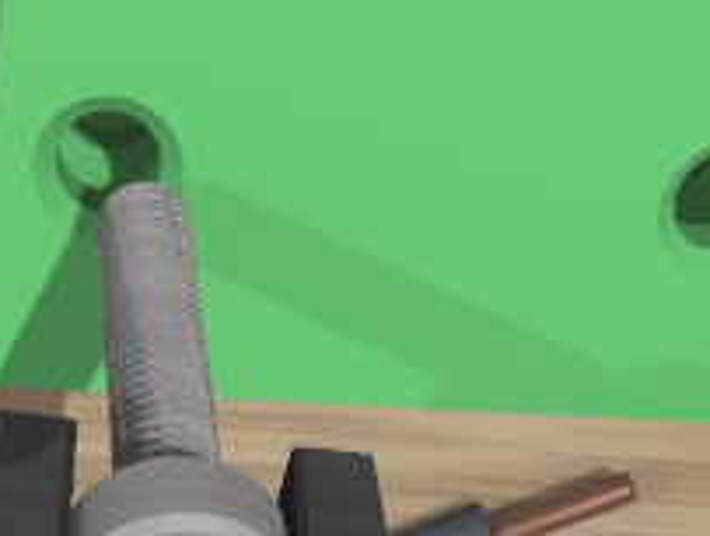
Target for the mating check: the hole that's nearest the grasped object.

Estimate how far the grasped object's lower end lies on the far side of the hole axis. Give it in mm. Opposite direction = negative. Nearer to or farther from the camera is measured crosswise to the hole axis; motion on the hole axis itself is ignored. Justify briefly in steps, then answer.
Tip at (144, 220), hole at (108, 171)
Gap along the axis ≈ 3.8 mm
Pushed straight in, it lands at (143, 202)
Its miss has a component of 31.5 px away from the camera
Scale that way ≈ 11.04 px/mm
Offset = 31.5 / 11.04 = 2.9 mm
So: 2.9

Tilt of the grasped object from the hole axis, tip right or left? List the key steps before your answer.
Tip at (144, 220)
30 mm back along its center line: (165, 448)
If it were straight, that would be at (148, 394)
The difference has a component of 17.2 px right
At about 14.05 px/mm, that's 17.2 / 14.05 = 1.2 mm
Its tail end leans asin(1.2 / 30) = 2° that way, so its tip points left
So: left

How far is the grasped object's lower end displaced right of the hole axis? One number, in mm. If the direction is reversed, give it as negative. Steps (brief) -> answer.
Tip at (144, 220), hole at (108, 171)
Gap along the axis ≈ 3.8 mm
Pushed straight in, it lands at (143, 202)
Its miss has a component of 35.0 px right
Scale that way ≈ 11.56 px/mm
Offset = 35.0 / 11.56 = 3.0 mm
So: 3.0

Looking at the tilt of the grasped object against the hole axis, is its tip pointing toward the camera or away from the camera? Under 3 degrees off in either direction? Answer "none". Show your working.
Tip at (144, 220)
30 mm back along its center line: (165, 448)
If it were straight, that would be at (148, 394)
The difference has a component of 57.1 px away from the camera
At about 12.22 px/mm, that's 57.1 / 12.22 = 4.7 mm
Its tail end leans asin(4.7 / 30) = 9° that way, so its tip points toward the camera
So: toward
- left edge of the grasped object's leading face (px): (99, 221)
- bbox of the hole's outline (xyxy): [54, 118, 162, 221]
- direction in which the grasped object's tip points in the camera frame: [-0.08, -0.71, 0.70]
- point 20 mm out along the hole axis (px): (106, 271)
